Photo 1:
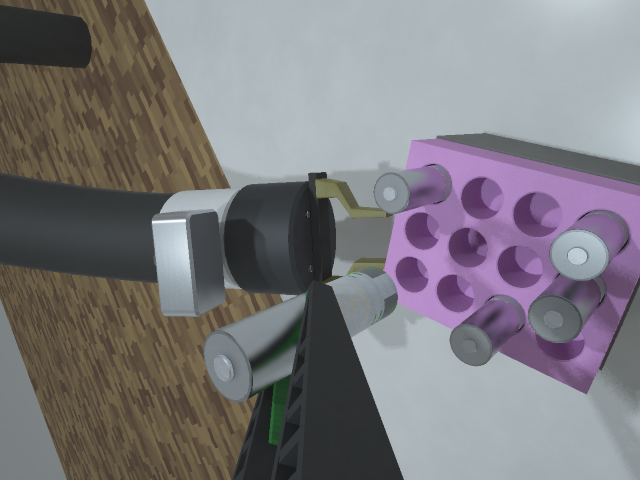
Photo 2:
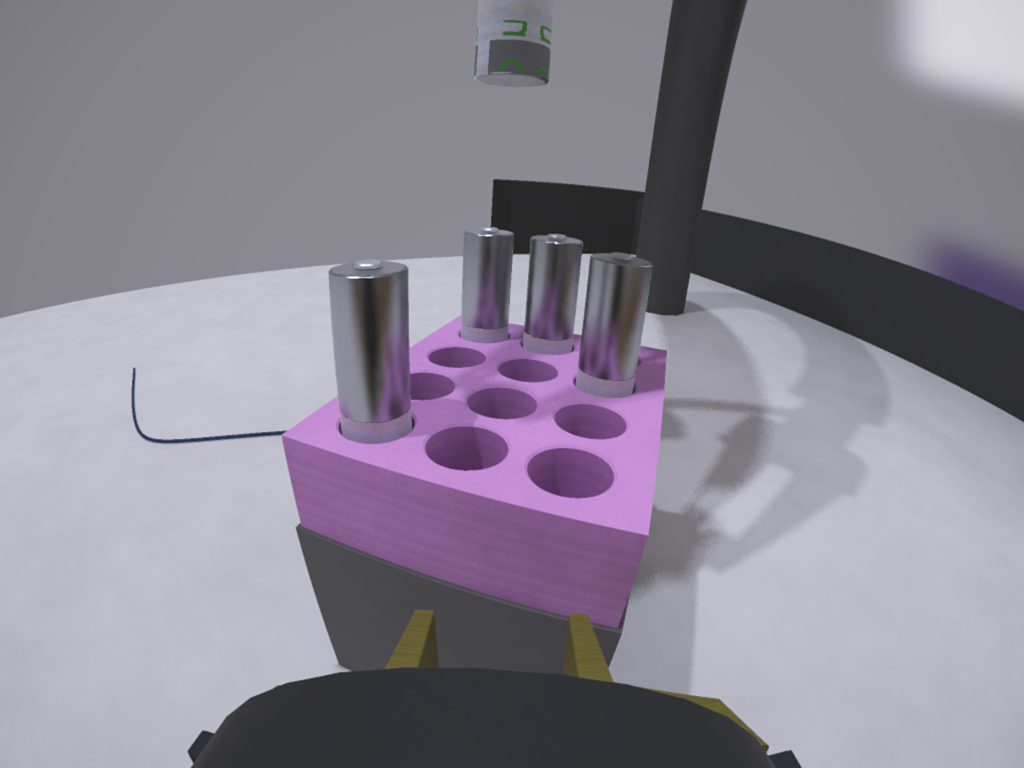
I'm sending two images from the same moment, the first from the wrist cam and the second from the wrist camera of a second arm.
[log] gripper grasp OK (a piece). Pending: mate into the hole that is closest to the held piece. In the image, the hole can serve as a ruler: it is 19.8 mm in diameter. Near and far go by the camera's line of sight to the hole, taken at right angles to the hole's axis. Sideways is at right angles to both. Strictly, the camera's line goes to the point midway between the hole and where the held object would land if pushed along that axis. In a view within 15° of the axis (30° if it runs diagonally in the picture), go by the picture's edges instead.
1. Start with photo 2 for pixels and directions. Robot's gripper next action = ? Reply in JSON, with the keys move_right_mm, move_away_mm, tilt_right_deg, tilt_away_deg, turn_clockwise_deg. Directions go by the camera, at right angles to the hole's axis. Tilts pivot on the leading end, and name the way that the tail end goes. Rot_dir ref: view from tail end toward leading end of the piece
{"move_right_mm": 2.7, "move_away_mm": -2.8, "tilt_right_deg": 0, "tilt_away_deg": 0, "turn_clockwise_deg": 0}
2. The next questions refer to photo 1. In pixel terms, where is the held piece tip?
(375, 291)
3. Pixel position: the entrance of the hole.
(467, 248)
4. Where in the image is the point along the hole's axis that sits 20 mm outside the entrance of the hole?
(449, 257)
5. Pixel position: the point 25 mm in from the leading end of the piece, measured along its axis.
(330, 314)
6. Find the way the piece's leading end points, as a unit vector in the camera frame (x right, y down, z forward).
[0.64, -0.19, 0.74]
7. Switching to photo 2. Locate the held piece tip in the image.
(511, 81)
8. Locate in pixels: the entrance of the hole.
(502, 400)
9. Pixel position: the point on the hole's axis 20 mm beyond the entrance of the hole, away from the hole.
(506, 333)
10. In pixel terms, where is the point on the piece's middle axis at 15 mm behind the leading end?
(514, 26)
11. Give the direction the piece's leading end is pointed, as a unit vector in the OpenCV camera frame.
[-0.06, 0.90, 0.42]
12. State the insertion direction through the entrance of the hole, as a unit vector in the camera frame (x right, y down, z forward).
[-0.06, 0.90, 0.42]
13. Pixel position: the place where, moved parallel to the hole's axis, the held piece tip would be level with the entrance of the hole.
(493, 395)
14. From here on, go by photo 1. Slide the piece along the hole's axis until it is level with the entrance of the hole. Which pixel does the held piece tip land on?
(472, 242)
